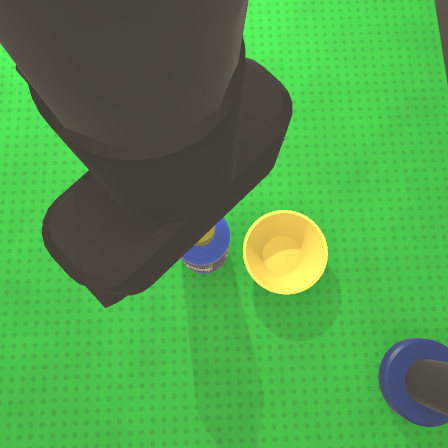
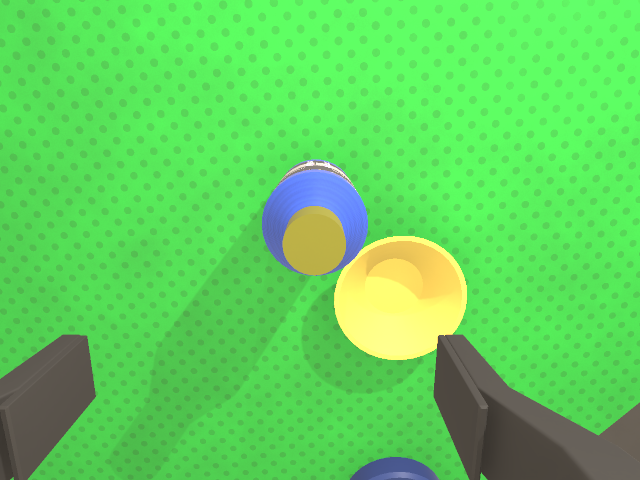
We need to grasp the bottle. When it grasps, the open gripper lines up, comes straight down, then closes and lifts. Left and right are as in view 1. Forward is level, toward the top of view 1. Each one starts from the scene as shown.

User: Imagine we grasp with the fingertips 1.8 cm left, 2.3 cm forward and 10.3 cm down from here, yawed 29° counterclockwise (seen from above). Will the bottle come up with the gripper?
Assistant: No

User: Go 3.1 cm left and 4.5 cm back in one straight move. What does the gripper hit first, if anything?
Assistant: Nothing

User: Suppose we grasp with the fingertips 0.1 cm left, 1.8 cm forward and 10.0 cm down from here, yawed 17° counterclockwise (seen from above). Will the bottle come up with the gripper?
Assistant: Yes.
